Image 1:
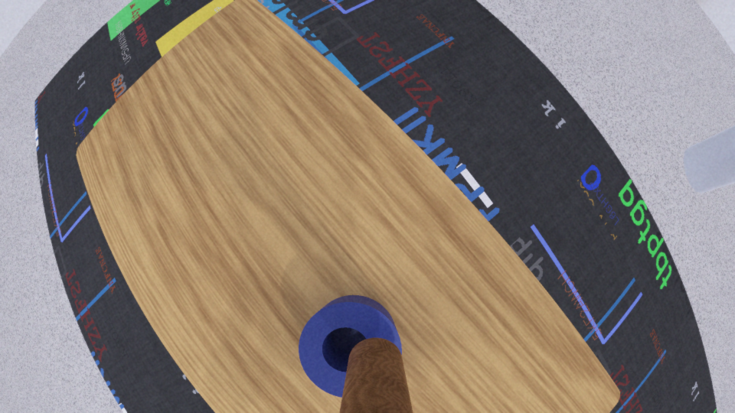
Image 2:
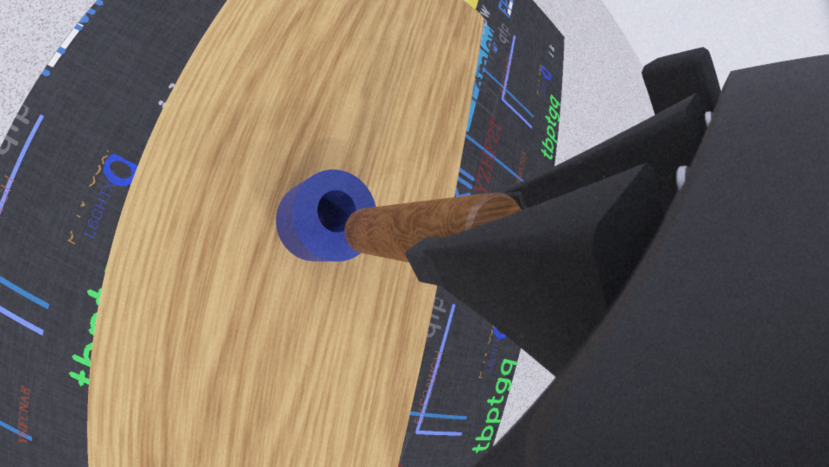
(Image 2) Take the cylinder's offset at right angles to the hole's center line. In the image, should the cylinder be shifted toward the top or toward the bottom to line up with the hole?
Toward the top

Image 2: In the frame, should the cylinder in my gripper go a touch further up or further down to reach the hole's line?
up

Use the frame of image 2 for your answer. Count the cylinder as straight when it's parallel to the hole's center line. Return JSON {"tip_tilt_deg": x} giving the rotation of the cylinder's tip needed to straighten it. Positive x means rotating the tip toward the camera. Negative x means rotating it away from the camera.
{"tip_tilt_deg": 9}

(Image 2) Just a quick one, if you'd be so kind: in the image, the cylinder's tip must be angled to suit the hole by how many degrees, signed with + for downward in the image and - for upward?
+3°

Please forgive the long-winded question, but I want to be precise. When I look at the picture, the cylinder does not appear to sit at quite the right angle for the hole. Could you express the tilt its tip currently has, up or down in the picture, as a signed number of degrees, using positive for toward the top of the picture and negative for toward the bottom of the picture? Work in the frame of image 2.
+3°

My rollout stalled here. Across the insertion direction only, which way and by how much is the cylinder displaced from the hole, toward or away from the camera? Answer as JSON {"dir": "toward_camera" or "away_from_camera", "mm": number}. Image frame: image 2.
{"dir": "away_from_camera", "mm": 6}

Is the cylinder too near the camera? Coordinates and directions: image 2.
No
